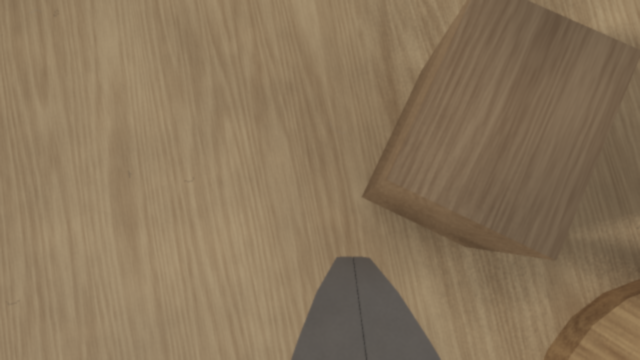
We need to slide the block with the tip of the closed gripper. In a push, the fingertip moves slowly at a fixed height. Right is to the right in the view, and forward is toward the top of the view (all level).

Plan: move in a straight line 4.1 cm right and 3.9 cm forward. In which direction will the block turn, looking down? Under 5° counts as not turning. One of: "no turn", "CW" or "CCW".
no turn

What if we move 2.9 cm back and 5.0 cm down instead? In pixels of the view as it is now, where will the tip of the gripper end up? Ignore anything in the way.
(343, 320)

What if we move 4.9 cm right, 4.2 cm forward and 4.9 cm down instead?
(452, 159)

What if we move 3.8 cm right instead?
(474, 264)

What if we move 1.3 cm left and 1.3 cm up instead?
(310, 268)
